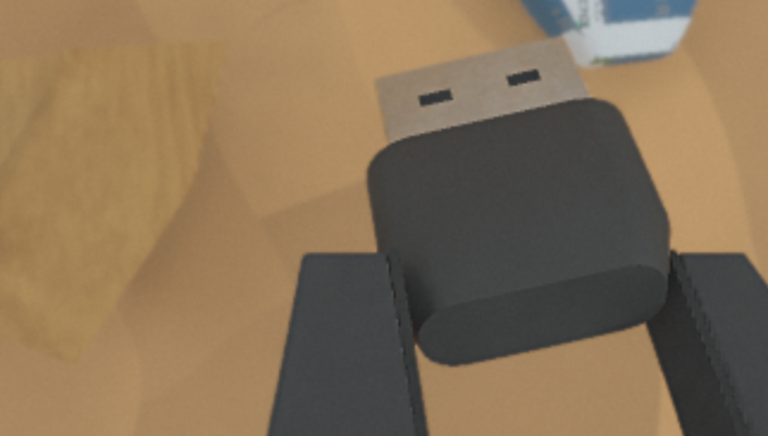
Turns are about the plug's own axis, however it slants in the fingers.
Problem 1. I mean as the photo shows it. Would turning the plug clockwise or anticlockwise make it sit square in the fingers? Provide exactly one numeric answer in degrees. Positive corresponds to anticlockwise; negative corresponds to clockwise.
-17
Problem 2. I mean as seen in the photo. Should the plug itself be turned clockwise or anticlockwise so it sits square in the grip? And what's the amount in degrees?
17 degrees clockwise
